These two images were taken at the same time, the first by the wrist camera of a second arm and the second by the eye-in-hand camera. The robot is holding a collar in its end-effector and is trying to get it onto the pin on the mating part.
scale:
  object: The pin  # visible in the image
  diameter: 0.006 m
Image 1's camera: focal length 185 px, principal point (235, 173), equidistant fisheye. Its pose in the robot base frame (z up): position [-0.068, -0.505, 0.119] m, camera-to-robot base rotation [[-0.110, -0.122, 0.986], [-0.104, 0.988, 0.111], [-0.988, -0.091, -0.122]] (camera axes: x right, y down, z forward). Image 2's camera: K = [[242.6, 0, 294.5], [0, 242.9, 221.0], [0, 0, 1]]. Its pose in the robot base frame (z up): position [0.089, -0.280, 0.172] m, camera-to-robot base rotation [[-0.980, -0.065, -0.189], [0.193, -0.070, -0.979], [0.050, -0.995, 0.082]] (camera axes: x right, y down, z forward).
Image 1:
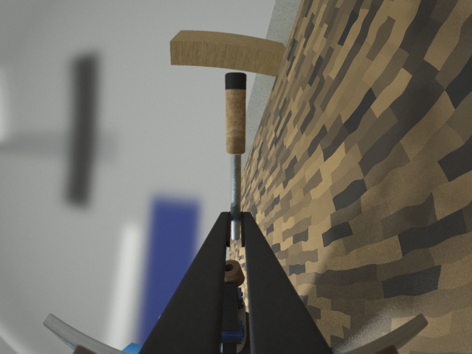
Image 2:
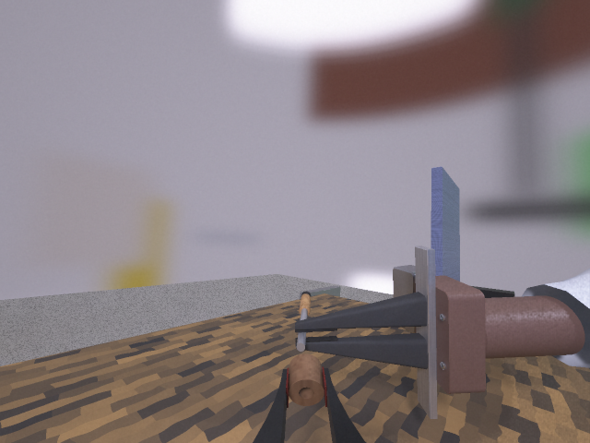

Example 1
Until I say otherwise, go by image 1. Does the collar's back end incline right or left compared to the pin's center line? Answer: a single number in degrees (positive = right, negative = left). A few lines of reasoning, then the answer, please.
Leading end at (228, 267)
10 mm back along its center line: (232, 275)
If it were straight, that would be at (228, 275)
The difference has a component of 3.2 px right
At about 1.25 px/mm, that's 3.2 / 1.25 = 2.6 mm
Its back end leans asin(2.6 / 10) = 15° that way, so its leading end points left
So: 15

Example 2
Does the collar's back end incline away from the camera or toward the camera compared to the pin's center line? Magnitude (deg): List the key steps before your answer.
Leading end at (228, 267)
10 mm back along its center line: (232, 275)
If it were straight, that would be at (228, 275)
The difference has a component of 0.7 px toward the camera
At about 0.96 px/mm, that's 0.7 / 0.96 = 0.7 mm
Its back end leans asin(0.7 / 10) = 4° that way, so its leading end points away from the camera
So: toward, 4 degrees

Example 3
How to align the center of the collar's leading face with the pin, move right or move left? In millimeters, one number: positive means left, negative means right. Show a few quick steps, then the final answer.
Leading end at (228, 267), pin at (235, 237)
Gap along the axis ≈ 28.7 mm
Pushed straight on, it lands at (227, 241)
Its miss has a component of 8.3 px left
Scale that way ≈ 1.48 px/mm
Offset = 8.3 / 1.48 = 5.6 mm
So: -5.6

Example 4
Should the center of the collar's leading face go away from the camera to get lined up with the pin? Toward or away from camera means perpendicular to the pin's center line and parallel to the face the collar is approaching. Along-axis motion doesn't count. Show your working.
Image 1: leading end at (228, 267), pin at (235, 237)
Image 2: leading end at (305, 366), pin at (300, 347)
Let g be the gap along the axis, d the offset away from image 1's camera, and s the offset to the right in image 1
s ≈ -5.6 mm
In image 1 it looks 24.2 mm out along the axis: 0.74 g - 0.67 d - 0.02 s = 24.2
In image 2 it looks 3.6 mm across the axis (right is positive): -0.99 d + 0.11 s = 3.6
Solving: g = 28.7 mm, d = -4.3 mm
So: yes

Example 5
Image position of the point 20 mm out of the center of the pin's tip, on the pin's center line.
(235, 256)

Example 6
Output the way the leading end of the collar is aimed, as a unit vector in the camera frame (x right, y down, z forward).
[-0.26, -0.92, -0.30]

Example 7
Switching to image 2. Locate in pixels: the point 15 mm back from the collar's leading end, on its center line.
(306, 391)

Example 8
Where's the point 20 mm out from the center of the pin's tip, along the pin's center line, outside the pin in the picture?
(298, 365)

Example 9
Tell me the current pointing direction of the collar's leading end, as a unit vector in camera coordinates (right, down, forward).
[0.00, -0.30, 0.95]

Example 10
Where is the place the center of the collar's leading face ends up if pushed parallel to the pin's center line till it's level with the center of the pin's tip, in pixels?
(306, 339)
